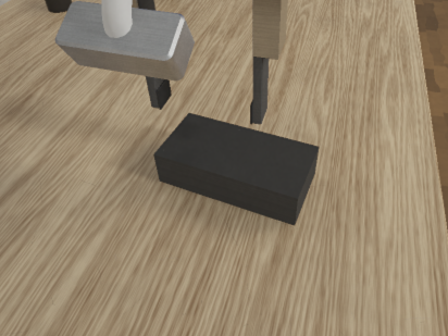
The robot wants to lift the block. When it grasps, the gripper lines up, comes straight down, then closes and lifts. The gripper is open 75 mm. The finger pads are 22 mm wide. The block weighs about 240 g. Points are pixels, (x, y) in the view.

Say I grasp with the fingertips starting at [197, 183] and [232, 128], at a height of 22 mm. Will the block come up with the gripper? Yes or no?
Yes
